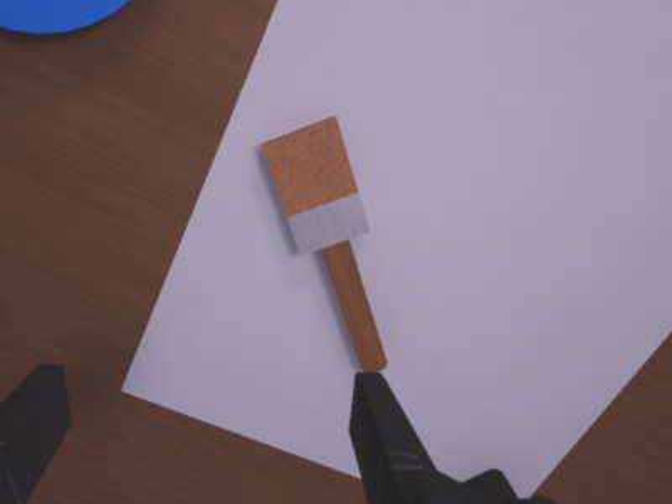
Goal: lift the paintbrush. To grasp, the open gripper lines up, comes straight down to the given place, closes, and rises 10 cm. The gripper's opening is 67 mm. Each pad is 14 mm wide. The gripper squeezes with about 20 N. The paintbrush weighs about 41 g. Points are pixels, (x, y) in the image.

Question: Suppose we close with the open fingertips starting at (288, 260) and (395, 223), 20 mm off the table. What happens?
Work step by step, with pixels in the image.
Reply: Way in: clear.
Between the pads: nothing. They close 7 mm short of it.
Answer: The fingers miss it, and close on air.
